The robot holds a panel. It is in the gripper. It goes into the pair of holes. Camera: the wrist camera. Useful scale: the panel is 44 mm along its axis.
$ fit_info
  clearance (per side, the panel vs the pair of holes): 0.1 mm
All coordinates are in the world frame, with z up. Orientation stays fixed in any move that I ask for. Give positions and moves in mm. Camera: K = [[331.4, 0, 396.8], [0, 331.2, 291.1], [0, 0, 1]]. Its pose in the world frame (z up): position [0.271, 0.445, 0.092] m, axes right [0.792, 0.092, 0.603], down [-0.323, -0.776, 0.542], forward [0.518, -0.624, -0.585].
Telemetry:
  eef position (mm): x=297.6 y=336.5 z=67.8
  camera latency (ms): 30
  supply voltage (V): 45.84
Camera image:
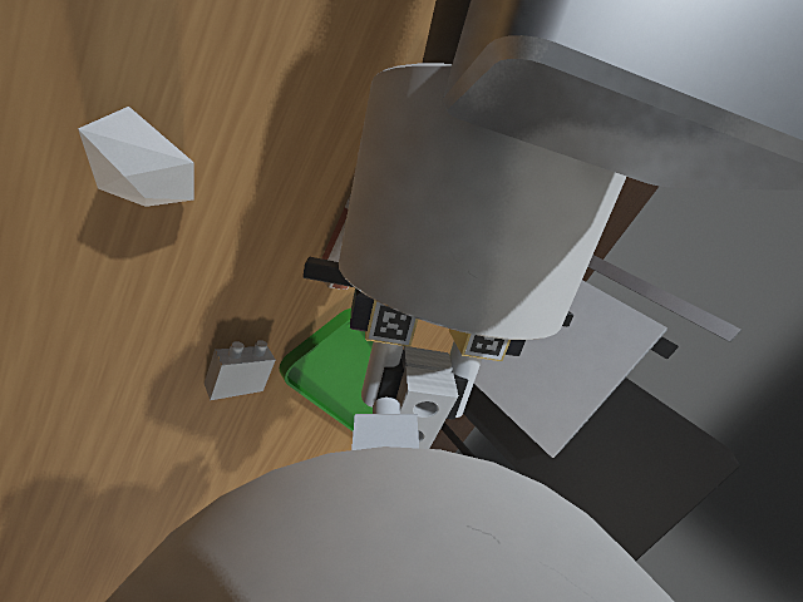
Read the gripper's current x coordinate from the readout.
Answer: 297.6

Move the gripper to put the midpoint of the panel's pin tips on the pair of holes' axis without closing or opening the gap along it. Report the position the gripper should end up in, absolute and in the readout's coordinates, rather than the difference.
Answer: x=308.2 y=323.6 z=76.4
